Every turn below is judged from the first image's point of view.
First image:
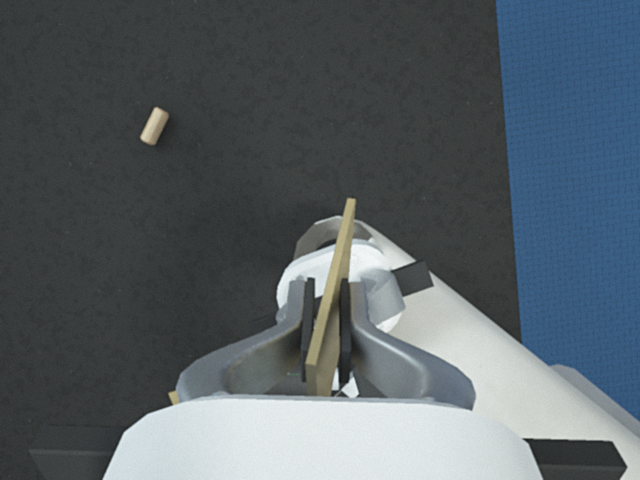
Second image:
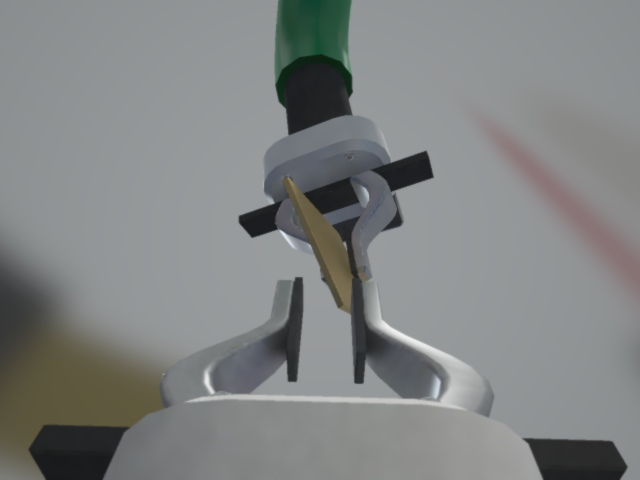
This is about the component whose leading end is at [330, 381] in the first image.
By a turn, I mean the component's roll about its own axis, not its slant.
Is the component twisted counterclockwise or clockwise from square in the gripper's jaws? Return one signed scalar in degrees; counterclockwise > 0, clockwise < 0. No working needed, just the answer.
-11

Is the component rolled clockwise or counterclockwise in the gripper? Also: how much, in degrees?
11° clockwise
